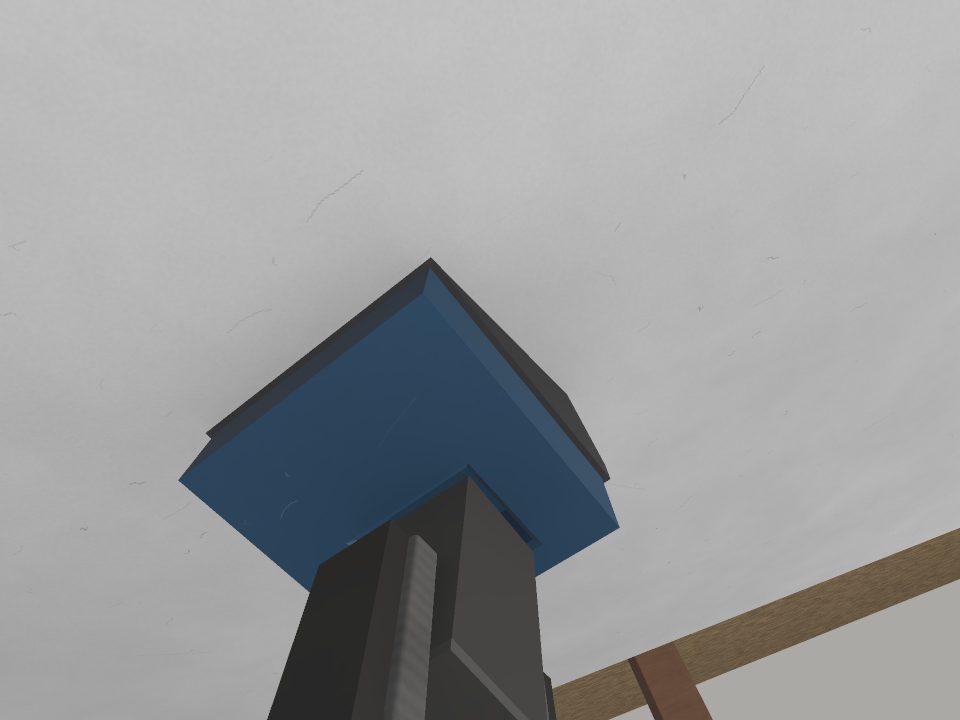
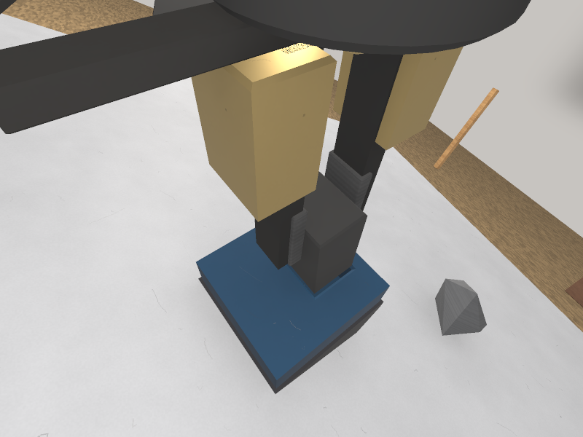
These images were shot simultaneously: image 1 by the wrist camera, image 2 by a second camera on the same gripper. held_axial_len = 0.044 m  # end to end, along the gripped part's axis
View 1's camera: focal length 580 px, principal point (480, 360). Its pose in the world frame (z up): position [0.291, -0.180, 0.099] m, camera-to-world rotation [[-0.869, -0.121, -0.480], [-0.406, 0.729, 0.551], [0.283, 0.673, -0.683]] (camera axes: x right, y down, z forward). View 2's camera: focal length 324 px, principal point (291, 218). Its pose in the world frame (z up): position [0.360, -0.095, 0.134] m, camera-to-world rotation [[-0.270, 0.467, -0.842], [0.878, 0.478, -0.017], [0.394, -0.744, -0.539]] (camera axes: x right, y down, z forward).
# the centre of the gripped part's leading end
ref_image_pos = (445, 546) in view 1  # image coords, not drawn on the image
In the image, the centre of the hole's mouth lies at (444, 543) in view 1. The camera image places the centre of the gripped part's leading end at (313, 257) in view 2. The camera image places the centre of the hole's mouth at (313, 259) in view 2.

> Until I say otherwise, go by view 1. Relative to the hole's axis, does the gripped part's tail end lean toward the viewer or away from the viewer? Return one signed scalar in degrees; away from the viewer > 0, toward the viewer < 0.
-3.5
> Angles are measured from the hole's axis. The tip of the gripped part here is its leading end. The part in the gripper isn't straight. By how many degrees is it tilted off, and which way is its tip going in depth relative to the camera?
3.5°, tip away from the camera
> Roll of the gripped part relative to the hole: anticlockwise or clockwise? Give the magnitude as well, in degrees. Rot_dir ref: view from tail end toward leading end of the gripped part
0.8° clockwise
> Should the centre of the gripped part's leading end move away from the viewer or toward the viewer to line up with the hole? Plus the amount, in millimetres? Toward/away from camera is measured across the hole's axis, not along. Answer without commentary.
0 mm
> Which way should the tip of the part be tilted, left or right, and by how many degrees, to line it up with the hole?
Left, 3.1 degrees
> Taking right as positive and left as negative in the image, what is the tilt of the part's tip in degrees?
3.1°
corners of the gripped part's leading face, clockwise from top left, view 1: (364, 544), (467, 477), (528, 549), (425, 609)
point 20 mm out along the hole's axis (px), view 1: (440, 617)
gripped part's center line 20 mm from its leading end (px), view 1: (435, 616)
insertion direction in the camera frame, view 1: [-0.01, -0.39, 0.92]
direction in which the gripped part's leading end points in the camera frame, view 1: [0.03, -0.33, 0.94]
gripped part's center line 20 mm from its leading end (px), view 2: (314, 236)
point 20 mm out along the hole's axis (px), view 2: (317, 236)
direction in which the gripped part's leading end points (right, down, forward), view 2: [0.01, 0.56, 0.83]
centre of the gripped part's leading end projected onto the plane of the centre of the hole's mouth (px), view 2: (312, 258)
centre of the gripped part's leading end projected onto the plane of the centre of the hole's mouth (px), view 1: (445, 543)
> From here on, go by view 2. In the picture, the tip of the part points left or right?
right
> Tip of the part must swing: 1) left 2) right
1
